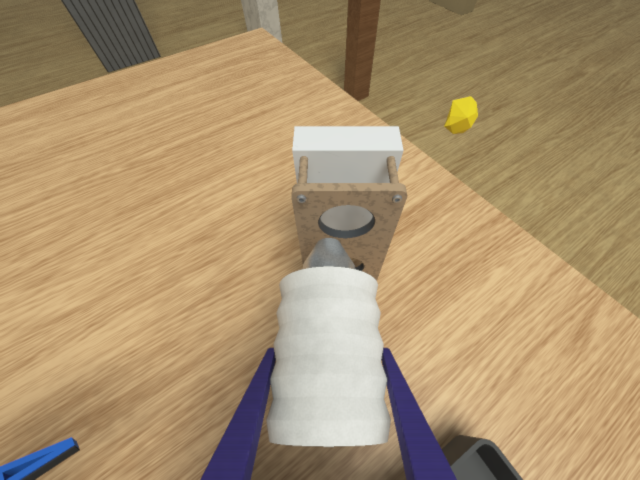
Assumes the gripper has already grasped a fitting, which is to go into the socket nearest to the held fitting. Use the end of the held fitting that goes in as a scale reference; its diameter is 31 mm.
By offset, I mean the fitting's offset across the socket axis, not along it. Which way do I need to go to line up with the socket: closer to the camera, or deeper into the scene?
Closer to the camera.

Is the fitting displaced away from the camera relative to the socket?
Yes

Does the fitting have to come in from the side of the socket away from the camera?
Yes

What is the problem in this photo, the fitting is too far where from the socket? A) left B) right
A
